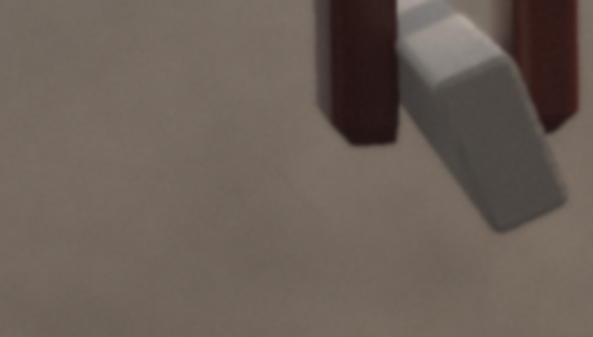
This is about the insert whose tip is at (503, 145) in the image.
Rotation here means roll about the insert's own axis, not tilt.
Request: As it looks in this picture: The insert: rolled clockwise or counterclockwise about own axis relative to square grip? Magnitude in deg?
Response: Counterclockwise, 21°
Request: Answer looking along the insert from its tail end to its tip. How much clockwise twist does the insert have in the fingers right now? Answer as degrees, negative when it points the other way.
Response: 21
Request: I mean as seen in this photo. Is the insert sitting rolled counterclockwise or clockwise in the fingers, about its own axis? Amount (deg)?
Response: Counterclockwise, 21°
